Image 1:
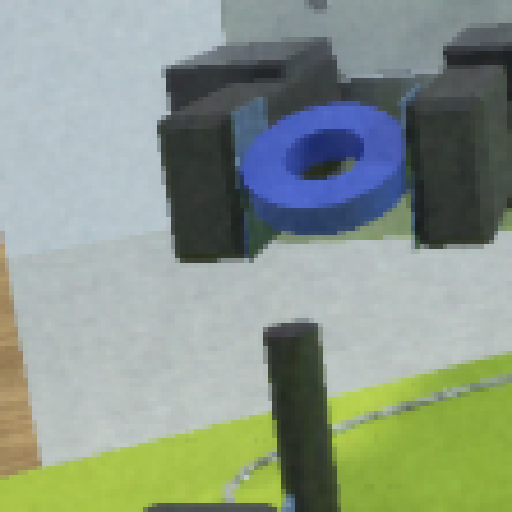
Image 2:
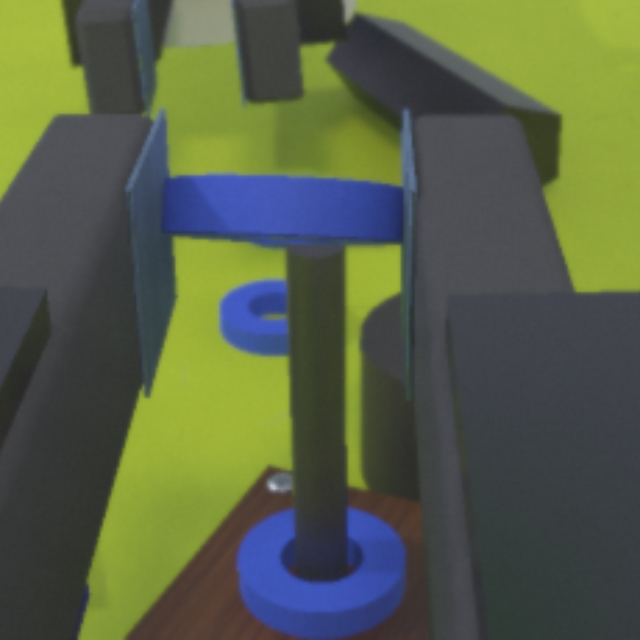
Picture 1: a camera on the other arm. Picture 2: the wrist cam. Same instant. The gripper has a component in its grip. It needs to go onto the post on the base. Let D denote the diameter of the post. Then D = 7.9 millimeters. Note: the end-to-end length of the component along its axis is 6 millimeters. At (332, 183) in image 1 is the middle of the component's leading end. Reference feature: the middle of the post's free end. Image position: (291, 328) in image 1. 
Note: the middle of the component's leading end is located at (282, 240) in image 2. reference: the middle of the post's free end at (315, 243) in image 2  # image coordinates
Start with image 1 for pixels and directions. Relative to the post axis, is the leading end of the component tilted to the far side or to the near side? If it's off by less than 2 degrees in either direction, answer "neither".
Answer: far side
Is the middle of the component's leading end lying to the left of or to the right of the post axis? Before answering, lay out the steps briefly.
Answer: Leading end at (332, 183), post at (291, 328)
Gap along the axis ≈ 14.8 mm
Pushed straight on, it lands at (342, 278)
Its miss has a component of 57.2 px right
Scale that way ≈ 6.89 px/mm
Offset = 57.2 / 6.89 = 8.3 mm
=> right
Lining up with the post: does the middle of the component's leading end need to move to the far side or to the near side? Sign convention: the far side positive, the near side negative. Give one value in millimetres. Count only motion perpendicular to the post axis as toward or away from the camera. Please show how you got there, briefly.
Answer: Image 1: leading end at (332, 183), post at (291, 328)
Image 2: leading end at (282, 240), post at (315, 243)
Let g be the gap along the axis, d the offset away from image 1's camera, and s the offset to the right in image 1
s ≈ 8.3 mm
In image 1 it looks 21.2 mm out along the axis: 0.97 g + 0.25 d - 0.01 s = 21.2
In image 2 it looks 0.3 mm out along the axis: 0.89 g - 0.45 d - 0.08 s = 0.3
Solving: g = 14.9 mm, d = 27.3 mm
=> -27.3
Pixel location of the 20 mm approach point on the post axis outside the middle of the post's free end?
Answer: (273, 185)
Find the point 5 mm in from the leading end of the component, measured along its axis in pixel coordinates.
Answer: (325, 157)
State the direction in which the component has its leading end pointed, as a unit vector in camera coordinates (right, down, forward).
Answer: [0.13, 0.71, 0.69]
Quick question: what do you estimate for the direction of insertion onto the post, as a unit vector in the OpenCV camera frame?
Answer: [0.08, 0.96, 0.27]
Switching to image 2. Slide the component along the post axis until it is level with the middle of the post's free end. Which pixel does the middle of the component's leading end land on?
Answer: (285, 362)
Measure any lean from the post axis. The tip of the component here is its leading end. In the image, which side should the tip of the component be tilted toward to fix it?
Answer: Right
